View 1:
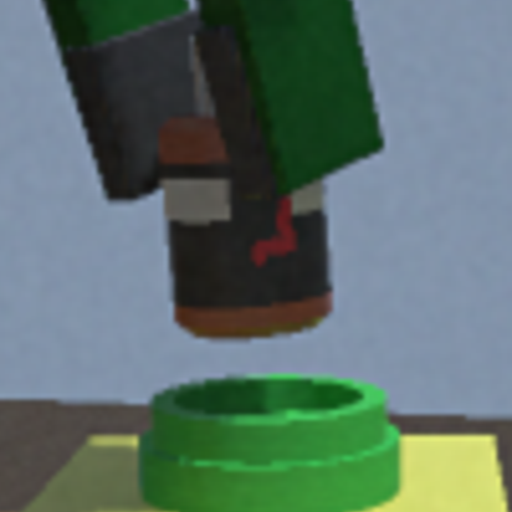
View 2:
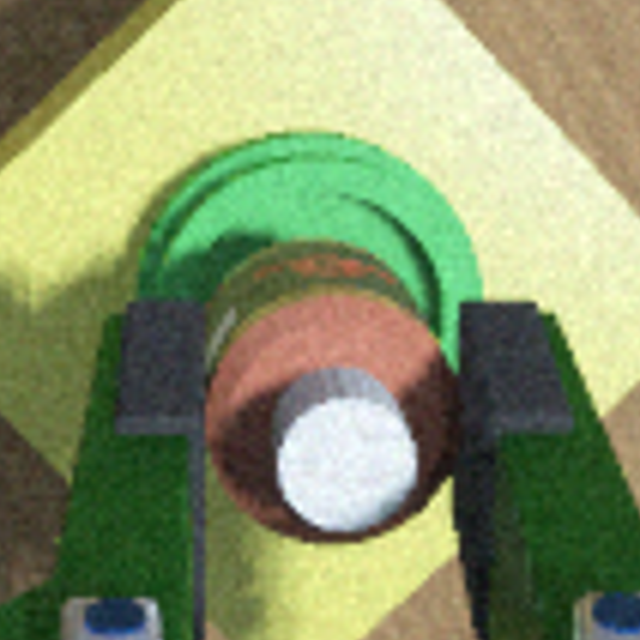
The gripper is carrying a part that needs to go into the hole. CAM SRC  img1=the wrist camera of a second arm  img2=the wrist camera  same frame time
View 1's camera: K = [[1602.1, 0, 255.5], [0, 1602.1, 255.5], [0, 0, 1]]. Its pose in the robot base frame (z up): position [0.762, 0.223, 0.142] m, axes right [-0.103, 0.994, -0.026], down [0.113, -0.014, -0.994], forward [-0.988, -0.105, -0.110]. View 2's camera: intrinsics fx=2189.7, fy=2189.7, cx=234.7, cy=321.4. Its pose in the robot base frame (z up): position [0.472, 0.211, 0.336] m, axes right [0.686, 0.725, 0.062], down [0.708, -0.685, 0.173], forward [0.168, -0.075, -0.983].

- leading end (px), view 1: (255, 327)
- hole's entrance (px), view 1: (268, 396)
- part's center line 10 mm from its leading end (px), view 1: (249, 262)
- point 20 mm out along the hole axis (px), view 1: (264, 268)
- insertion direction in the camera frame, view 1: [0.03, 0.99, 0.11]
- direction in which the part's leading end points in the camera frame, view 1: [0.08, 0.99, 0.12]
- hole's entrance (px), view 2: (316, 319)
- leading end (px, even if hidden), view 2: (311, 345)
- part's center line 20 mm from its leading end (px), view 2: (325, 392)
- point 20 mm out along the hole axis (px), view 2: (335, 352)
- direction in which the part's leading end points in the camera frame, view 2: [-0.04, -0.22, 0.97]
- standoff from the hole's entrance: 10.8 mm
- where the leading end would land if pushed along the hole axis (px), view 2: (301, 327)
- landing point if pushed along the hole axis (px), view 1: (256, 396)

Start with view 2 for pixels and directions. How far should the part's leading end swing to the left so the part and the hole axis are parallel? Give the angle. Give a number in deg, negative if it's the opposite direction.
1

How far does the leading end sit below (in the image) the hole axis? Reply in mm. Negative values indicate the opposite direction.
0.9

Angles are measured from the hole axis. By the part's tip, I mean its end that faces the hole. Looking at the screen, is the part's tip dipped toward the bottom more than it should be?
No

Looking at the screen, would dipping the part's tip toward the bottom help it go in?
Yes

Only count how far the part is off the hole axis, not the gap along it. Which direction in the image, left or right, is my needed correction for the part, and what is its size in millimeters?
Right, 1.6 mm

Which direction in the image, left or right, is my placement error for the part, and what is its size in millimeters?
Left, 1.6 mm

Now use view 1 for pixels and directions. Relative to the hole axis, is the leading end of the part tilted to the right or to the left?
right
